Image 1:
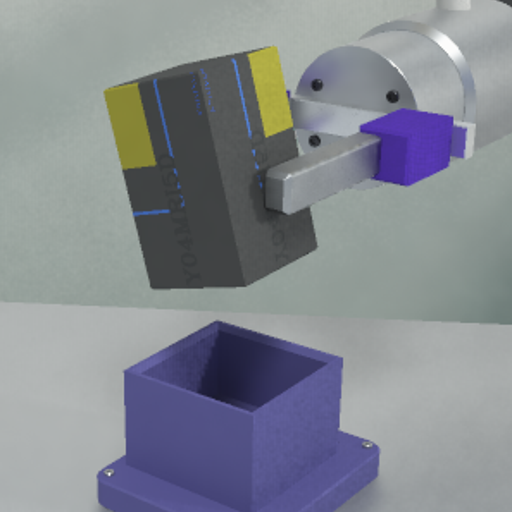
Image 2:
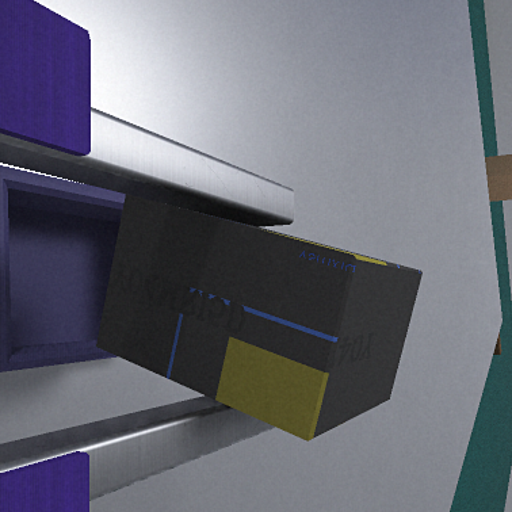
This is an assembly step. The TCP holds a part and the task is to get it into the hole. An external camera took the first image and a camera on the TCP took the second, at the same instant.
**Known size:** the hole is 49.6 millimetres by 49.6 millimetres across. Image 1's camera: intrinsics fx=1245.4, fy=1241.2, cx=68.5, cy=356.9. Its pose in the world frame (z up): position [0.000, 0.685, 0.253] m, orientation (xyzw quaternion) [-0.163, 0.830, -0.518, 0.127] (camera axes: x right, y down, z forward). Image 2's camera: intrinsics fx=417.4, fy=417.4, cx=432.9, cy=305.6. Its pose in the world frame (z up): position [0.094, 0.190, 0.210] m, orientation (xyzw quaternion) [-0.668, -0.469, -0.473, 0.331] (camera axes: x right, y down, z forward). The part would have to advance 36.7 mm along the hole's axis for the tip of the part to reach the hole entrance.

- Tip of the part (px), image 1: [234, 269]
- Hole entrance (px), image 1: [233, 364]
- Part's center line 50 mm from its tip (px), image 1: [203, 131]
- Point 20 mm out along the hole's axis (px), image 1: [234, 314]
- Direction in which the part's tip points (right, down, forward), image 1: [0.25, 0.94, 0.26]
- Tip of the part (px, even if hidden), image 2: [179, 275]
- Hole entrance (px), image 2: [104, 275]
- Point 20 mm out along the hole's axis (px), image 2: [144, 274]
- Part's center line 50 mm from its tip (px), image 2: [307, 319]
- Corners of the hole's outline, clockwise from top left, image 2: [11, 187], [168, 217], [171, 339], [16, 355]
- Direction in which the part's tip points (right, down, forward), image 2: [-0.91, -0.27, 0.31]
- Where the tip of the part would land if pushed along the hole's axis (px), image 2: [101, 278]
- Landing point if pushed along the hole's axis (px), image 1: [233, 362]
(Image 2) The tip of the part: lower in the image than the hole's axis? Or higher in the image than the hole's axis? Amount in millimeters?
Lower, 0.9 mm
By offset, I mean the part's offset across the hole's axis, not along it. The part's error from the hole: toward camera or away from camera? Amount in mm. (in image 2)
Toward camera, 1.0 mm.
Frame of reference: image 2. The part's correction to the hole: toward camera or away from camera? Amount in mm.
Away from camera, 1.0 mm.
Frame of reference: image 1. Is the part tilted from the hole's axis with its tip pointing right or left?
Right
